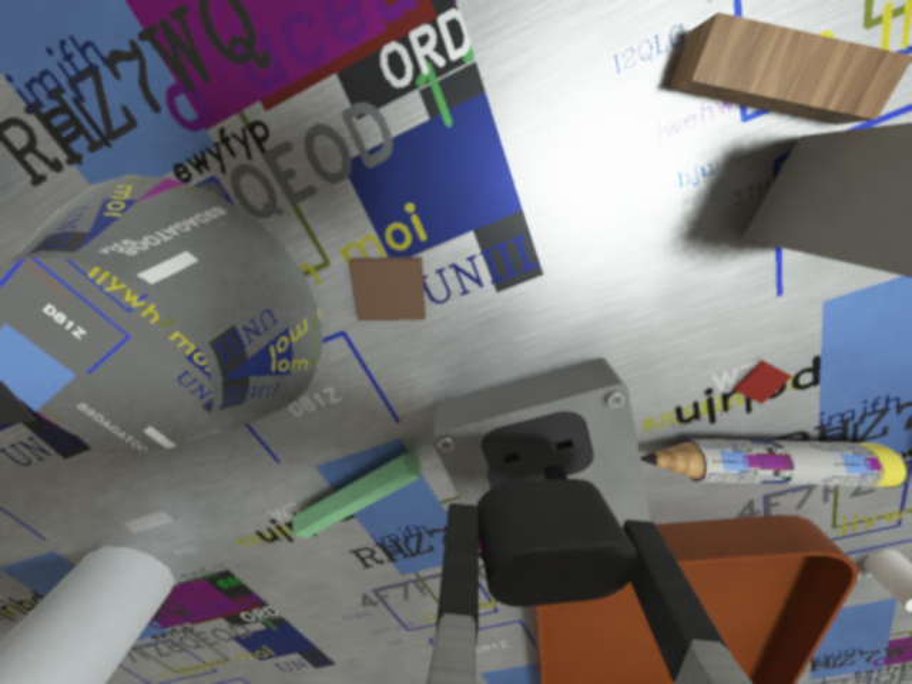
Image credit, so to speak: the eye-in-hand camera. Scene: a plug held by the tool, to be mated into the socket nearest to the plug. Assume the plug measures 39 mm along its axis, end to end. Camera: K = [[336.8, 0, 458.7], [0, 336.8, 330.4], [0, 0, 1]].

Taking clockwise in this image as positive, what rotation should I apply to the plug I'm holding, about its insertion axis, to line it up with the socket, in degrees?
-22.4°

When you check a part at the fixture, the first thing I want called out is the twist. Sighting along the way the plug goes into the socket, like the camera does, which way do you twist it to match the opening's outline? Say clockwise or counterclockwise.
counterclockwise

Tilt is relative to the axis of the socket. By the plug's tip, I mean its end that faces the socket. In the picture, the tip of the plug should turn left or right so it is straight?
right

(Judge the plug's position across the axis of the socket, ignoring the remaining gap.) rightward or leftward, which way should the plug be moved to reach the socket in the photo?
rightward

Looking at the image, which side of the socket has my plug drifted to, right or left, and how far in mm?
Left, 6.8 mm
